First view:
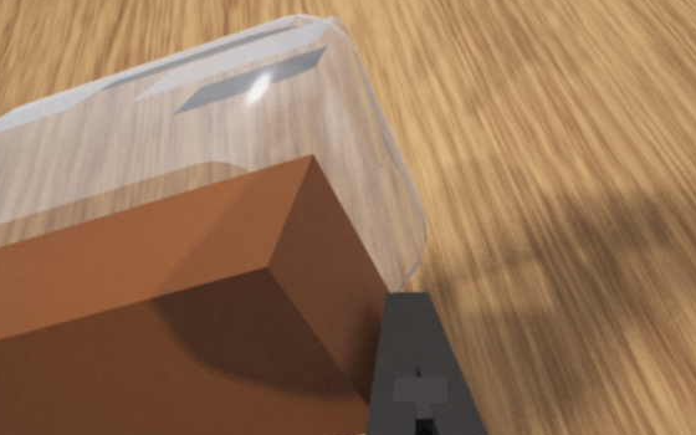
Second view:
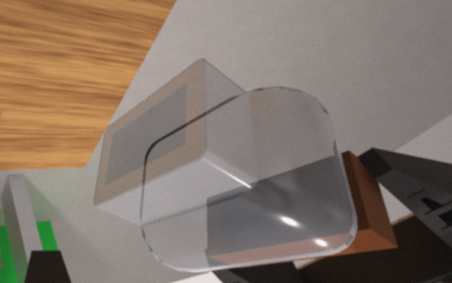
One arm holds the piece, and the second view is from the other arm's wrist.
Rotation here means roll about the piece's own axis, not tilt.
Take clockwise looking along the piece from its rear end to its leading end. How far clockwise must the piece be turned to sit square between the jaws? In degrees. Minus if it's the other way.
19
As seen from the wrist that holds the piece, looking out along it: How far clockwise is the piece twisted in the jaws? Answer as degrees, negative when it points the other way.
-19
